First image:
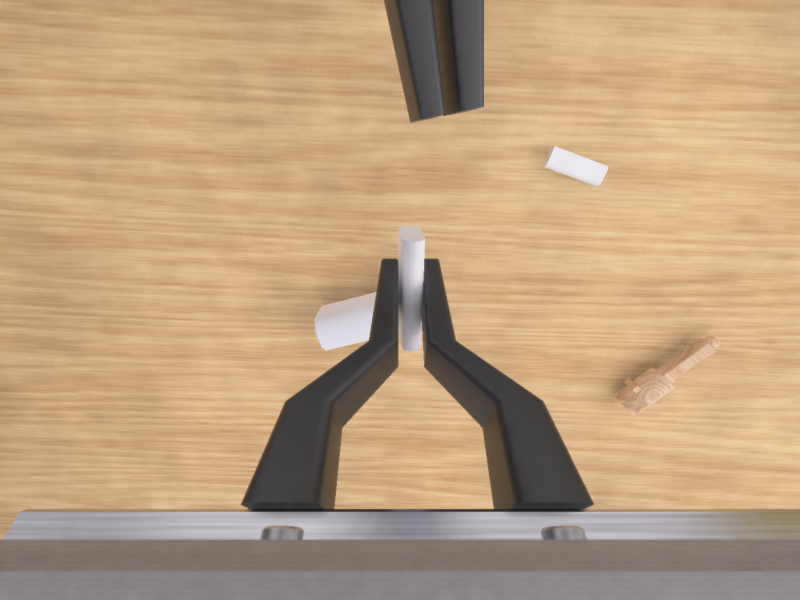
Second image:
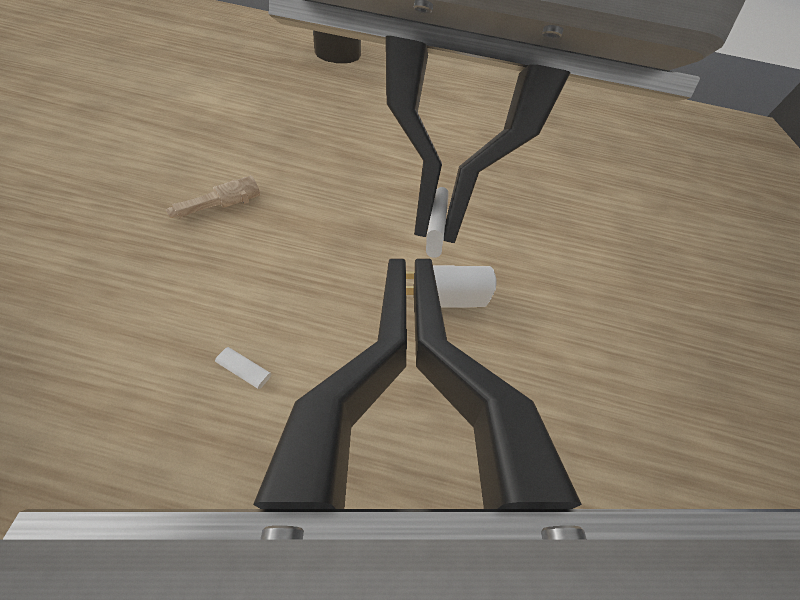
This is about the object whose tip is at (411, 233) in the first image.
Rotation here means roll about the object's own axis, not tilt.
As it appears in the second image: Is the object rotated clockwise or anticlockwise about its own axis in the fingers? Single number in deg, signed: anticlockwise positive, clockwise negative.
9
